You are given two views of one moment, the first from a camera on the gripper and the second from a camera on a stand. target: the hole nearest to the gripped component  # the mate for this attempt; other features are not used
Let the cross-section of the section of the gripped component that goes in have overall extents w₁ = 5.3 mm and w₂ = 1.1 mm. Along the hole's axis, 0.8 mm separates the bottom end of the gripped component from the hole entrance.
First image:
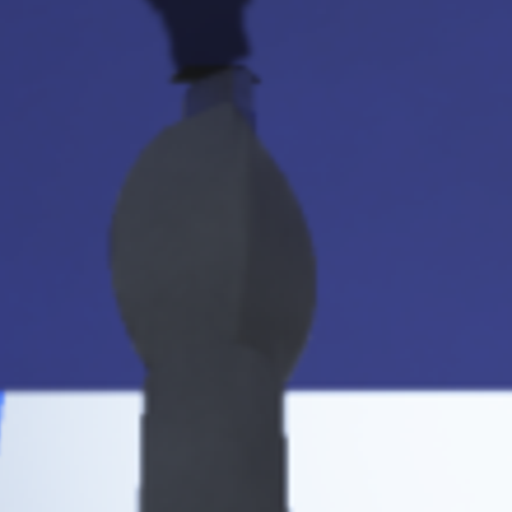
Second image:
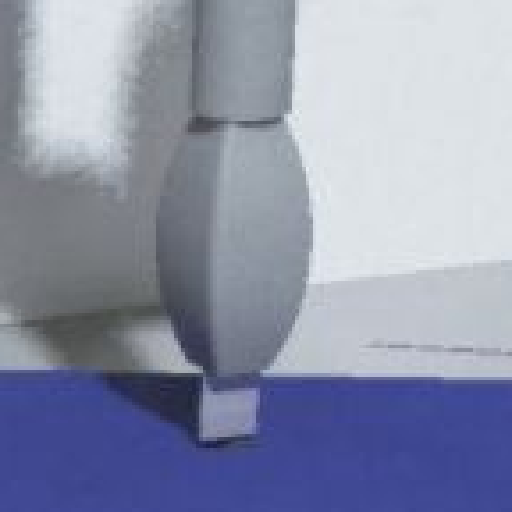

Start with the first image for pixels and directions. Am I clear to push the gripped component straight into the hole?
No. Roll the gripped component 29 degrees clockwise, as seen from its rear end. Then guide it straight in.
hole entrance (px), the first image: (214, 74)
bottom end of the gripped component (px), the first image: (213, 82)
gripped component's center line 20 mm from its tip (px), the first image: (213, 301)
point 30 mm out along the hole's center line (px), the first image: (212, 420)
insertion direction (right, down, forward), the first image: [0.00, -0.65, 0.76]
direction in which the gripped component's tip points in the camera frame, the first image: [0.00, -0.65, 0.76]
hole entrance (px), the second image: (224, 444)
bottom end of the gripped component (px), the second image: (224, 435)
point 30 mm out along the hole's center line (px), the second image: (240, 84)
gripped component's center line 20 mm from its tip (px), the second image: (236, 196)
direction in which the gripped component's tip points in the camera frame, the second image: [0.00, 0.95, 0.31]
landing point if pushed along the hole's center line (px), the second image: (224, 444)
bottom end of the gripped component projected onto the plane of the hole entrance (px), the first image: (213, 74)
